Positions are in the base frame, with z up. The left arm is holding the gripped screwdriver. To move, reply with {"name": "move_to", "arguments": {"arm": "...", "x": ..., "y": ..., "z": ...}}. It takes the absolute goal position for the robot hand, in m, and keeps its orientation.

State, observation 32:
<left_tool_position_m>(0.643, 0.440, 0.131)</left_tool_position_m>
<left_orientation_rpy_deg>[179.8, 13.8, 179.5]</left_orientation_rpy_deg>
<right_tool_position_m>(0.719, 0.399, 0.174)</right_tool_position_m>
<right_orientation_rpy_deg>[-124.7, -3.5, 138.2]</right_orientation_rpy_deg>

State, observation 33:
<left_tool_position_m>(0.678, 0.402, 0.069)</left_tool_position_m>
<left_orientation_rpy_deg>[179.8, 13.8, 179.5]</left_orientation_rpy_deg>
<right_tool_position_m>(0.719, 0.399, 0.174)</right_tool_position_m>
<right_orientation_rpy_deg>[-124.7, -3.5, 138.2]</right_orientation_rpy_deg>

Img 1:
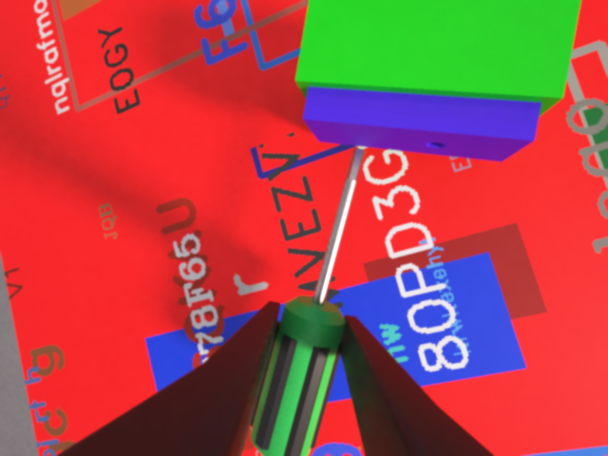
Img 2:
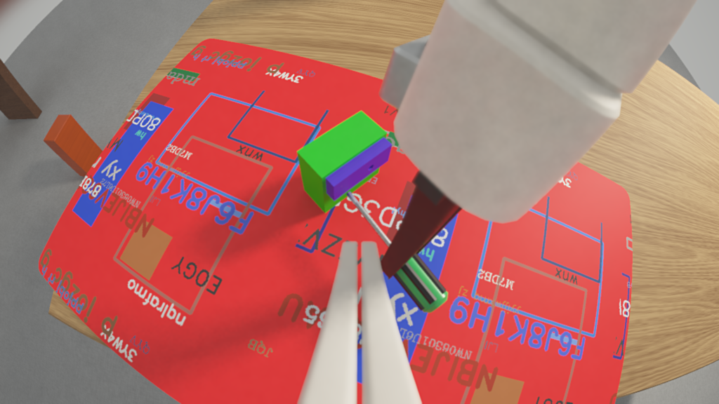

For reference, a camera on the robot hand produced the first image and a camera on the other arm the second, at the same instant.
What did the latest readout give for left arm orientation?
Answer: [179.8, 13.8, 179.5]
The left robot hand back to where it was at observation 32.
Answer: {"name": "move_to", "arguments": {"arm": "left", "x": 0.643, "y": 0.440, "z": 0.131}}
